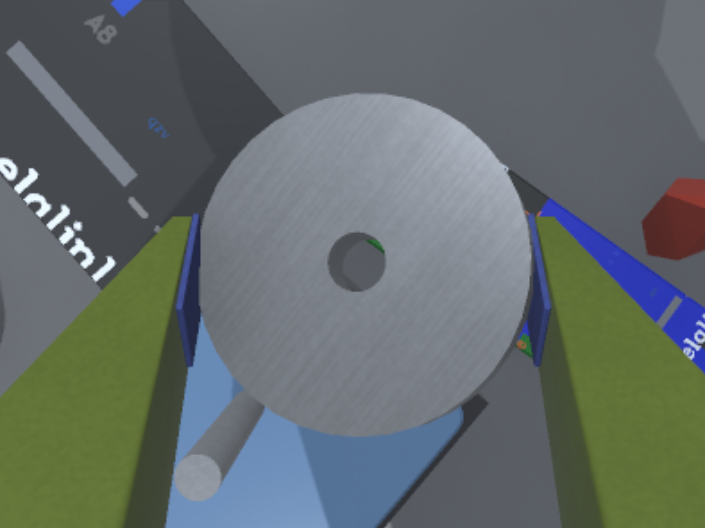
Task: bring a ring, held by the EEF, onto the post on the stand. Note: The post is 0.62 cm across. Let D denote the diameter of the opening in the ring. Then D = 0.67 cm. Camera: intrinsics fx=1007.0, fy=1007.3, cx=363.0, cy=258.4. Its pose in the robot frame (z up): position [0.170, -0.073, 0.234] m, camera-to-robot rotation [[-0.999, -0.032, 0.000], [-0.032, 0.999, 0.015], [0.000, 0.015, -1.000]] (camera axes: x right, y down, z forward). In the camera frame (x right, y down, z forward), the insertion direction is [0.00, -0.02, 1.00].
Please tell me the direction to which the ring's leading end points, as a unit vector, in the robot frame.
[-0.24, 0.12, -0.96]
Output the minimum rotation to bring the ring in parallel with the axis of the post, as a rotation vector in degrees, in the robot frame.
[-7, -14, 0]
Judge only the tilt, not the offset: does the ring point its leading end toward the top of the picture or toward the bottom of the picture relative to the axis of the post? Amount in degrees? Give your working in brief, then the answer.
Leading end at (369, 267)
10 mm back along its center line: (348, 258)
If it were straight, that would be at (370, 269)
The difference has a component of 11.6 px toward the top of the picture
At about 9.32 px/mm, that's 11.6 / 9.32 = 1.2 mm
Its rear end leans asin(1.2 / 10) = 7° that way, so its leading end points toward the bottom of the picture
=> 7° down
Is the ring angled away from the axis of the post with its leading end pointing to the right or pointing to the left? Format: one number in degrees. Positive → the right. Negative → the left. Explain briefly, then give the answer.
Leading end at (369, 267)
10 mm back along its center line: (348, 258)
If it were straight, that would be at (370, 269)
The difference has a component of 22.1 px to the left
At about 9.31 px/mm, that's 22.1 / 9.31 = 2.4 mm
Its rear end leans asin(2.4 / 10) = 14° that way, so its leading end points to the right
=> 14
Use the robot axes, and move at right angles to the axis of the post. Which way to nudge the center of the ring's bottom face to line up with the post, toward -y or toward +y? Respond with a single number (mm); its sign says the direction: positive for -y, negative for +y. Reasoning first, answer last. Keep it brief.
Move to the right ≈ -22.6 mm, along [-1.00, -0.03, 0.00]
Move toward the bottom of the picture ≈ 28.1 mm, along [-0.03, 1.00, 0.00]
y: -22.6 × -0.03 + 28.1 × 1.0 = 28.8 mm
=> -28.8
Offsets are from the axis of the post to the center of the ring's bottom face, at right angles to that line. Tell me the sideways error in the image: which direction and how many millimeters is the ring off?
Right, 22.6 mm
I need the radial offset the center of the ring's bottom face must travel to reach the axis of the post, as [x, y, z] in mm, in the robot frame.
[21.7, 28.8, 0.0]
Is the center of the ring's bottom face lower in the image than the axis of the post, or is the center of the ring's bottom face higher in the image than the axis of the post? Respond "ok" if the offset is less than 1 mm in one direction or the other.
higher
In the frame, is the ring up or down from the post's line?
It's up from the line in the frame.
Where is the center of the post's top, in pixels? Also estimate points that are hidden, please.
(197, 477)
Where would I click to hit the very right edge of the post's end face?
(221, 477)
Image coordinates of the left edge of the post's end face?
(174, 477)
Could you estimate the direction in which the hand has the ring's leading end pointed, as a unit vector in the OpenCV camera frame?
[0.24, 0.11, 0.97]
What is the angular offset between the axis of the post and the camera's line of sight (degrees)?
16
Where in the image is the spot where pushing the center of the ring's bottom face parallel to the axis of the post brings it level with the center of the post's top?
(369, 265)
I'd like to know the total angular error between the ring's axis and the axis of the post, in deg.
16
